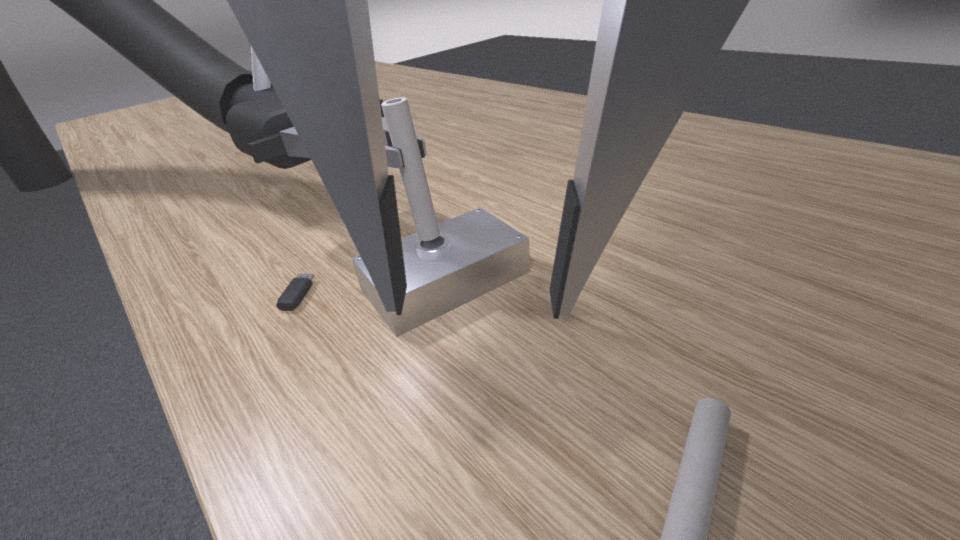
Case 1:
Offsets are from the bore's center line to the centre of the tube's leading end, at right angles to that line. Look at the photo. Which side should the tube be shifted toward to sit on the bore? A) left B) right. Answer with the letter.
B
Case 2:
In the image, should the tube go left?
No
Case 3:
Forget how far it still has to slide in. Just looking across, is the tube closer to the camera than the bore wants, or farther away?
farther away
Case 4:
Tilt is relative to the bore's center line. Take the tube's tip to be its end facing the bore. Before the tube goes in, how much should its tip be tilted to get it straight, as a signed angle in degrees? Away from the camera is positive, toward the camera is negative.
+3°
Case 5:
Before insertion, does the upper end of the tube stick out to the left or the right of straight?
left
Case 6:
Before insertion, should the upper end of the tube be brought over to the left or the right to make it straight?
right
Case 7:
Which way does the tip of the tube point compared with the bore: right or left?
Right
